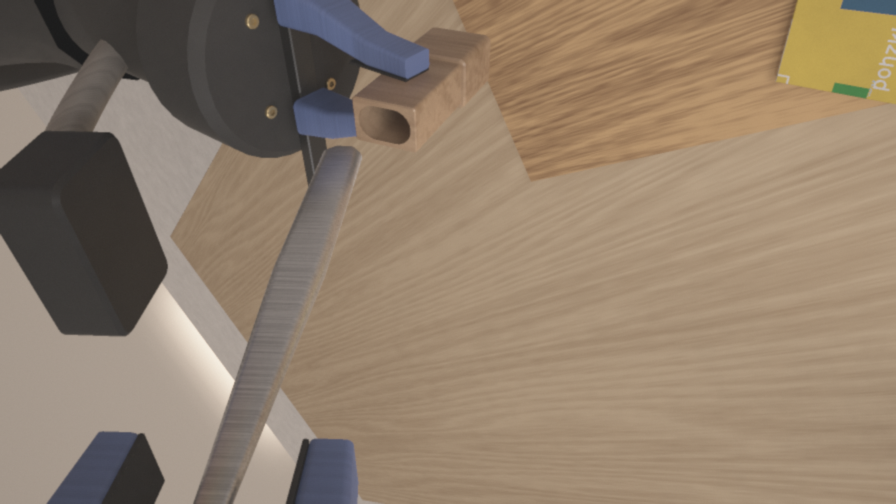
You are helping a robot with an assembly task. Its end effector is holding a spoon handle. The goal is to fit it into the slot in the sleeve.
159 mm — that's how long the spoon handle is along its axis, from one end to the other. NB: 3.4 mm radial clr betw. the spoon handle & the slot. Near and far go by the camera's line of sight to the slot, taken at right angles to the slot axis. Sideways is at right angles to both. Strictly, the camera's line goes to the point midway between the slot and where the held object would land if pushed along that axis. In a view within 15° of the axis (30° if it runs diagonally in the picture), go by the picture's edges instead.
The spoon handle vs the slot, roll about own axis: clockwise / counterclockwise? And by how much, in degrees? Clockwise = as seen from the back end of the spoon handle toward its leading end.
0°

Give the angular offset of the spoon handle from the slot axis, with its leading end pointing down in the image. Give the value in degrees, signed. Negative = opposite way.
-12

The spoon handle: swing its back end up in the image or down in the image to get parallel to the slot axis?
up

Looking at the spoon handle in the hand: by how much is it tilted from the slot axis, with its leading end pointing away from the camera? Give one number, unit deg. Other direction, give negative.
18

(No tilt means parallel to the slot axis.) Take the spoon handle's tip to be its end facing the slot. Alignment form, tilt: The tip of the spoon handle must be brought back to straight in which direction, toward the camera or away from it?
The tip must be brought back 18° toward the camera.

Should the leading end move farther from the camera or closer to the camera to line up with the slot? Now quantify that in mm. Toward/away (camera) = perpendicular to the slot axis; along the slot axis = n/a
closer, 4.1 mm

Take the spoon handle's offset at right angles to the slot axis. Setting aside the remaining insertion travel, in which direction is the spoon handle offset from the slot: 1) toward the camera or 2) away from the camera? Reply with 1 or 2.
2

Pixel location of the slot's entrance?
(384, 125)

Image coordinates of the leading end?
(344, 150)

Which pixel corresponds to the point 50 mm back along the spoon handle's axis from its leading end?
(308, 248)

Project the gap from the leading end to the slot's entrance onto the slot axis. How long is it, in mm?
16.2 mm

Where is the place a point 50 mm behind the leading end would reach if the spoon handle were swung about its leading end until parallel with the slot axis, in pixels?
(236, 249)

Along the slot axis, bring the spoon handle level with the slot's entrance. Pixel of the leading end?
(371, 126)
